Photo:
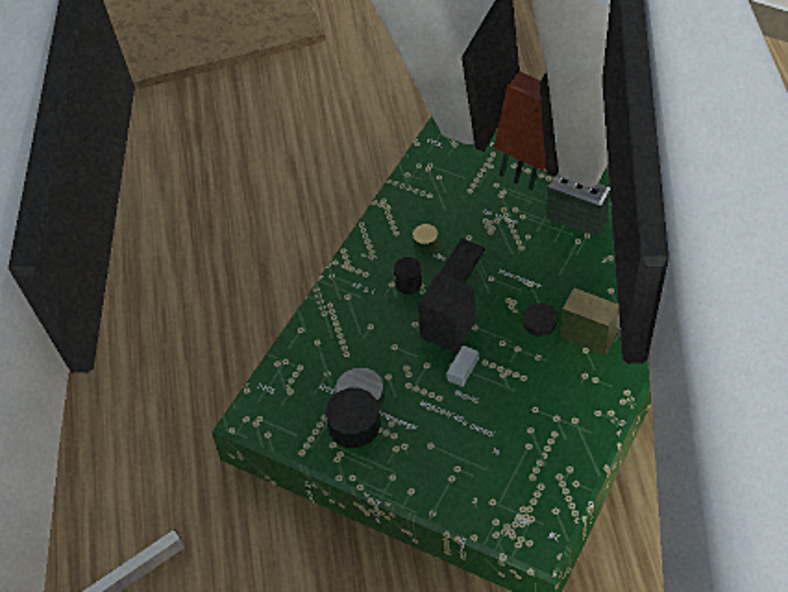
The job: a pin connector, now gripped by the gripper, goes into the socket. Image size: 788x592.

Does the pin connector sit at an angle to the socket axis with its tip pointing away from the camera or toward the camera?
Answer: Away
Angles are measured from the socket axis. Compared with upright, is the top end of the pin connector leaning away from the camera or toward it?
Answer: toward
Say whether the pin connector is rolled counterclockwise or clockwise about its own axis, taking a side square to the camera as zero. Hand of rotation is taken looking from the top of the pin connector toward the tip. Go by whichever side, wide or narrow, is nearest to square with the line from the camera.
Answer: Clockwise
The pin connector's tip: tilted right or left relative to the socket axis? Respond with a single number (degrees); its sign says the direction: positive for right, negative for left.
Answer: -8.2
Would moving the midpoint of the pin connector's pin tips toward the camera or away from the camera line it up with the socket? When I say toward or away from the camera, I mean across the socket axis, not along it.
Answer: Away
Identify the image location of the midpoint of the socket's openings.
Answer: [579, 185]
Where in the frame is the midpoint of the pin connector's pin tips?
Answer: [516, 181]
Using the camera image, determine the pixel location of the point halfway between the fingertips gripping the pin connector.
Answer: [533, 129]
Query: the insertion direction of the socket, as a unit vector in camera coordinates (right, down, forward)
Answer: [0.01, 0.64, 0.77]
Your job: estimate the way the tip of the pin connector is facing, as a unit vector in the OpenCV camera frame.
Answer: [-0.13, 0.58, 0.80]
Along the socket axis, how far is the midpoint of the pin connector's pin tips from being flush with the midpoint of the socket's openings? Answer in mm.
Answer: 1.7 mm
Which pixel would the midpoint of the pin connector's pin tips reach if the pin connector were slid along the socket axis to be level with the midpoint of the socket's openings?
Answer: [516, 188]
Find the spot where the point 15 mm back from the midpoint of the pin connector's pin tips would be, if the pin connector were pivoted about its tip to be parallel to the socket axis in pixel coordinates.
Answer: [517, 115]
